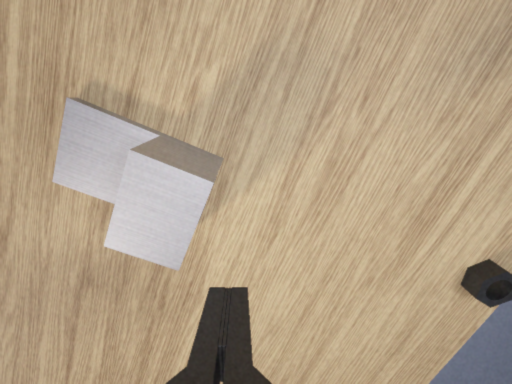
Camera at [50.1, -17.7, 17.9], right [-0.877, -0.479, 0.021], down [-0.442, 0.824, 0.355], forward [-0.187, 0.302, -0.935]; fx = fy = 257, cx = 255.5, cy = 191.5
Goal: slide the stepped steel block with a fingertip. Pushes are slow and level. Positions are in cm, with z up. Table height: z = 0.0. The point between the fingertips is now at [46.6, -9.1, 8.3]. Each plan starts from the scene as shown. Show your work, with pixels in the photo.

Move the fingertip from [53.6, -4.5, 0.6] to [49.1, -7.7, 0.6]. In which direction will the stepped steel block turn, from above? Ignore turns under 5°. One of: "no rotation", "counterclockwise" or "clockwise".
Center of mass: [158, 188]
Path: [127, 233] to [199, 225]
Looking along the push, its line passes 3.8 cm right of the center of mass.
Pushing on the right turns it counterclockwise.
Answer: counterclockwise

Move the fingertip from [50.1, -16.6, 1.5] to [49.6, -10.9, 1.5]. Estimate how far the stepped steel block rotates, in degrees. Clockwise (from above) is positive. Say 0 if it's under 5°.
Center of mass: [158, 188]
Path: [241, 111] to [209, 192]
Looking along the push, its line passes 3.1 cm left of the center of mass.
Pushing on the left turns it clockwise.
Answer: 29

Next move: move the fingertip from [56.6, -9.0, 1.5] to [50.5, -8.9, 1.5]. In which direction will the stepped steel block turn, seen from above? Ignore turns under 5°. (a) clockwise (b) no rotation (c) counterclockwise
Center of mass: [158, 188]
Path: [98, 168] to [185, 210]
Looking along the push, its line passes 0.9 cm right of the center of mass.
Pushing on the right turns it counterclockwise.
Answer: c

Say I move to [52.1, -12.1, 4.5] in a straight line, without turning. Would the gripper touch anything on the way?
Path of the gripper's tip: [229, 303] to [168, 173]
Height above the table: 8.3 cm to 4.5 cm
After 5.7 cm, a finger hits the stepped steel block at [181, 215].
Answer: Yes

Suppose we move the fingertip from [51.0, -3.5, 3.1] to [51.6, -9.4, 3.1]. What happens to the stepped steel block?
Center of mass: [158, 188]
Path: [141, 279] to [166, 207]
Looking along the push, its line passes 1.0 cm right of the center of mass.
Pushing on the right turns it counterclockwise.
Answer: It slides, and turns counterclockwise by about 25° (seen from above).

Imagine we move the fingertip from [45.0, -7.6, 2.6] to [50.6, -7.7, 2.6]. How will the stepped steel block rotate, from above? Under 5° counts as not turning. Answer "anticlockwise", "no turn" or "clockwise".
Center of mass: [158, 188]
Path: [246, 264] to [172, 230]
Looking along the push, its line passes 2.1 cm left of the center of mass.
Pushing on the left turns it clockwise.
Answer: clockwise
